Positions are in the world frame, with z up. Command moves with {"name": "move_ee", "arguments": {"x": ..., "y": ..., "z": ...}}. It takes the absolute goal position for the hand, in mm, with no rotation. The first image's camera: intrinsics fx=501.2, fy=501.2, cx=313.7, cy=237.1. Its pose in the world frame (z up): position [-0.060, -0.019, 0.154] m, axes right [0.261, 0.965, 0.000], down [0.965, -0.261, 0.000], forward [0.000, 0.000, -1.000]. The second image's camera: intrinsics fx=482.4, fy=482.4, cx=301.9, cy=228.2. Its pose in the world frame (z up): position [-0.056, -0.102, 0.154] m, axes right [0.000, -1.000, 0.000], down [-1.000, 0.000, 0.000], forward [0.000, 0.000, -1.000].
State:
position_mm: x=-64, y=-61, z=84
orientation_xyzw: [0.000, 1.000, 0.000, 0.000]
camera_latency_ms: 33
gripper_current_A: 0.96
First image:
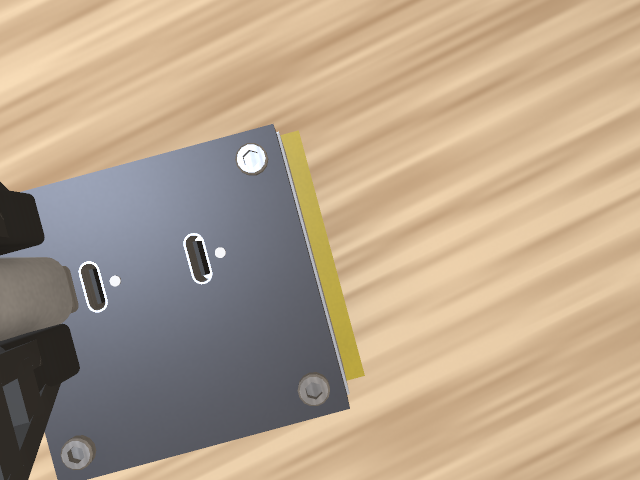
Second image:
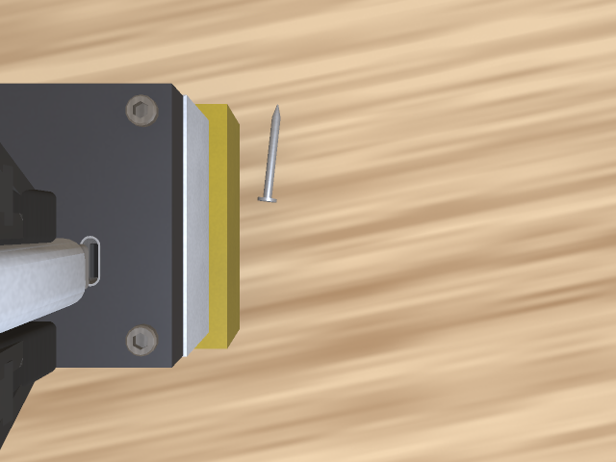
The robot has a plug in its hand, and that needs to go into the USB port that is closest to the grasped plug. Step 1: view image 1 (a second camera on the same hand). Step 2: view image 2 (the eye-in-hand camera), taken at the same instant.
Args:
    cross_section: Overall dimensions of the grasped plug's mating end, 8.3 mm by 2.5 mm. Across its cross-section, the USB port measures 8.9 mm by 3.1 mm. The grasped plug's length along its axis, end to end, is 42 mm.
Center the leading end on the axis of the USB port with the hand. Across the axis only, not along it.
{"name": "move_ee", "arguments": {"x": -63, "y": -60, "z": 84}}

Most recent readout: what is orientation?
[0.000, 1.000, 0.000, 0.000]

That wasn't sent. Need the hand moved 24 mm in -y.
{"name": "move_ee", "arguments": {"x": -64, "y": -85, "z": 84}}
